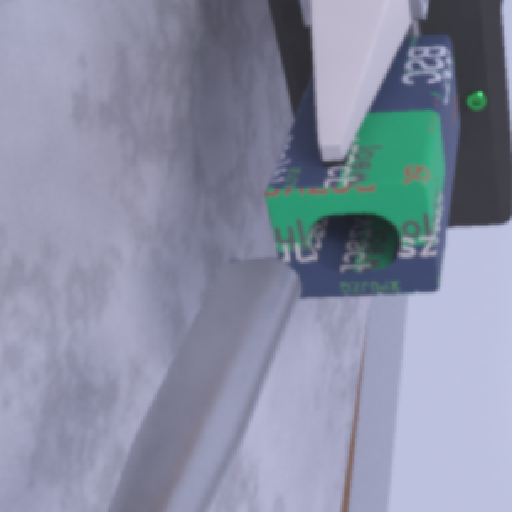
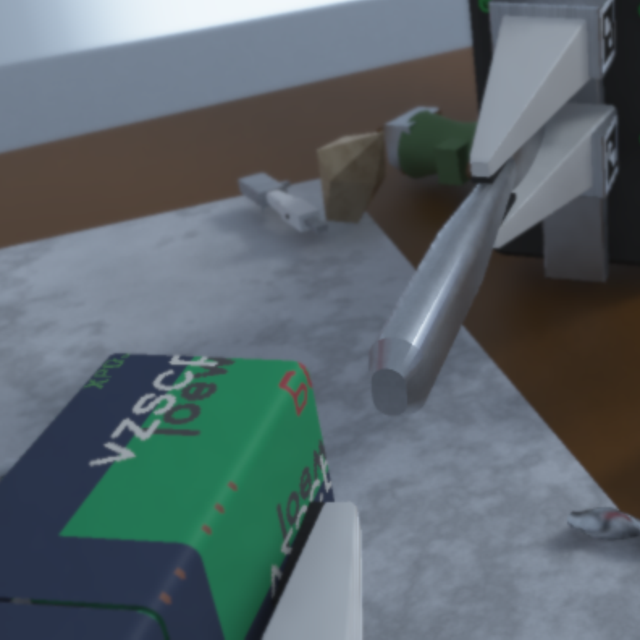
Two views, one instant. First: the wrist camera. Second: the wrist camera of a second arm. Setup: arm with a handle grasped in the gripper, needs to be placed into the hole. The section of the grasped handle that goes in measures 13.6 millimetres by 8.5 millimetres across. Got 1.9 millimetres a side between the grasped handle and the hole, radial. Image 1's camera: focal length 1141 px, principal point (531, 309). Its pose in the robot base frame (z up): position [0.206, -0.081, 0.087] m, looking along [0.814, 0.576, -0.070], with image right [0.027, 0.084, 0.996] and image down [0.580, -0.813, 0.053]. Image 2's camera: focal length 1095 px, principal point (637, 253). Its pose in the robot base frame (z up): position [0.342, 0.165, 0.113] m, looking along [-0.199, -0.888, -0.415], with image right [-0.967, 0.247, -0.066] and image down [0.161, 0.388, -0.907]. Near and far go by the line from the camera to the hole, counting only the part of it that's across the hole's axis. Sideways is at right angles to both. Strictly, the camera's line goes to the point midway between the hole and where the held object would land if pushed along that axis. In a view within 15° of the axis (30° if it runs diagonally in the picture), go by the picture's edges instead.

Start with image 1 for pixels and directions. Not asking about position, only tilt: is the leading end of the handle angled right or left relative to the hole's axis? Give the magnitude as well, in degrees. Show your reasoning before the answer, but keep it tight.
Leading end at (264, 271)
50 mm back along its center line: (165, 492)
If it were straight, that would be at (184, 495)
The difference has a component of 18.7 px left
At about 8.45 px/mm, that's 18.7 / 8.45 = 2.2 mm
Its tail end leans asin(2.2 / 50) = 3° that way, so its leading end points right
Answer: right, 3°
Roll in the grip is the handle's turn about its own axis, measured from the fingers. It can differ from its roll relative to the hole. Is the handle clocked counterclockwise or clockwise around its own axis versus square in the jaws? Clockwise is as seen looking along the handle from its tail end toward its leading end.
counterclockwise
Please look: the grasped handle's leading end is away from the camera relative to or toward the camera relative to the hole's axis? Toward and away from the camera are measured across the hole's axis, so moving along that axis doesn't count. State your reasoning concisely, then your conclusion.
Image 1: leading end at (264, 271), hole at (354, 242)
Image 2: leading end at (389, 392), hole at (230, 454)
Let g be the gap along the axis, d the offset away from image 1's camera, and s the offset to the right in image 1
s ≈ -12.8 mm
In image 1 it looks 7.9 mm out along the axis: 0.54 g + 0.84 d + 0.05 s = 7.9
In image 2 it looks 17.5 mm out along the axis: 0.73 g - 0.58 d + 0.36 s = 17.5
Solving: g = 25.4 mm, d = -6.2 mm
Answer: toward
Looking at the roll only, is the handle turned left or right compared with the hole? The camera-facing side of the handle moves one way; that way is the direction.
left
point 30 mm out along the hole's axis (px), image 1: (329, 341)
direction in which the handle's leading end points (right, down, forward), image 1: [0.05, -0.56, 0.82]
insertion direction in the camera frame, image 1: [0.00, -0.57, 0.82]
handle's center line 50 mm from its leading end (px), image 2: (470, 237)
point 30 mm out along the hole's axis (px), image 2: (316, 318)
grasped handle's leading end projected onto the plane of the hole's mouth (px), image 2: (330, 517)
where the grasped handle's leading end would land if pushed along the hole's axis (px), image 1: (293, 192)
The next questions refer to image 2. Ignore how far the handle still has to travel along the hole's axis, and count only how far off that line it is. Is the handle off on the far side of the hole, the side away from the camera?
Yes
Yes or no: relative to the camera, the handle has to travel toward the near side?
Yes
